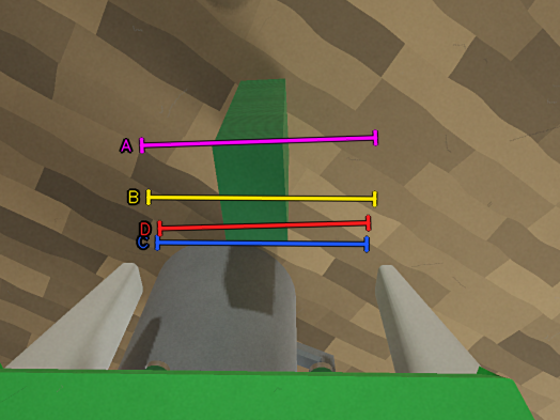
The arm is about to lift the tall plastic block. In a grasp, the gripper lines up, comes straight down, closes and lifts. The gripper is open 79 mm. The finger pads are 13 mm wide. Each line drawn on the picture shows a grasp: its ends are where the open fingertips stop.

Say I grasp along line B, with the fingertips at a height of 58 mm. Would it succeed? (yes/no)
yes
